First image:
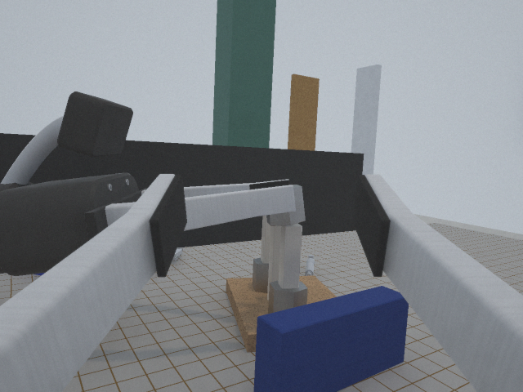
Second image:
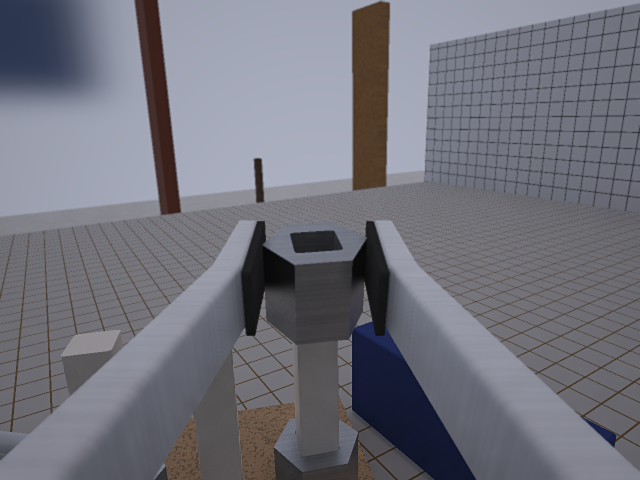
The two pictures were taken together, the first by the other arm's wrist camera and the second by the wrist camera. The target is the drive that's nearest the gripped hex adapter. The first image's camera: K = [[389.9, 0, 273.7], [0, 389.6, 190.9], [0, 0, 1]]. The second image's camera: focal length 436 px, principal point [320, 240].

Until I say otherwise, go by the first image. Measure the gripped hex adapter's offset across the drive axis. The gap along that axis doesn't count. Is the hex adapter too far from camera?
No

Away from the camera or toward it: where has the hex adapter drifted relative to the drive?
Toward it

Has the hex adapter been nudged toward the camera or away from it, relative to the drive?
Toward it

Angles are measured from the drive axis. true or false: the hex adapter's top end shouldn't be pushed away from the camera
false

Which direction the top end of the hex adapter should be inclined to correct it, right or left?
It should be inclined to the right.

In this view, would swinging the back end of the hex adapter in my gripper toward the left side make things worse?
Yes

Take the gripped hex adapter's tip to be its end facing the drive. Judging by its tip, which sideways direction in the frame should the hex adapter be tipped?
Left

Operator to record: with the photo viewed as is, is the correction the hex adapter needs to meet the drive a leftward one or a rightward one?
Rightward

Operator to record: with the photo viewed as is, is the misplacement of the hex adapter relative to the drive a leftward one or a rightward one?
Leftward
